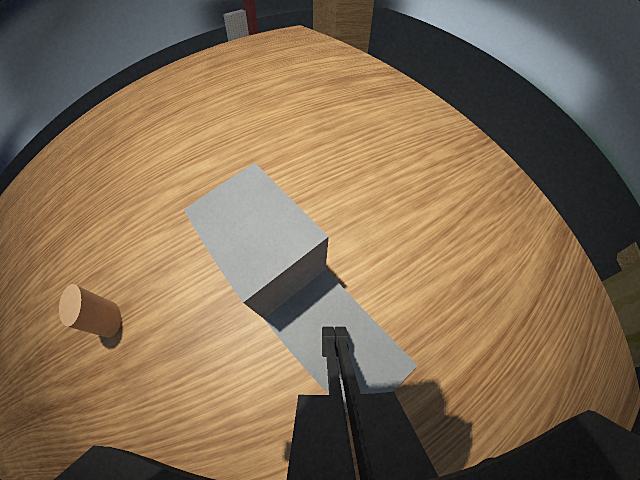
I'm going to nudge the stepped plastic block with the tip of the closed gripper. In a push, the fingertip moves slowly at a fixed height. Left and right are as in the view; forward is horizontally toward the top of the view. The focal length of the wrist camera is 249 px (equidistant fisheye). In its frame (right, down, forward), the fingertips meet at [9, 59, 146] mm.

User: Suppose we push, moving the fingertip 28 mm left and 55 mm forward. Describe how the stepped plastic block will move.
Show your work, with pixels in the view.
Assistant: The push goes from [333, 336] to [291, 255].
In the view, it goes mostly up.
The center of mass is at [276, 267]. Projected to the push's height, it's at [277, 271].
The push's line passes right of the center of mass.
Pushing up, right of the center of mass, turns it counterclockwise.
Answer: It slides, and turns counterclockwise by about 10° (seen from above).

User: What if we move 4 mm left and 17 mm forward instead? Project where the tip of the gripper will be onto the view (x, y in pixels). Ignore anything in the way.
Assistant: [326, 310]

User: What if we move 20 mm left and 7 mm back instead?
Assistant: [301, 346]

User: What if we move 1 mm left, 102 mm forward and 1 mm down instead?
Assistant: [329, 199]
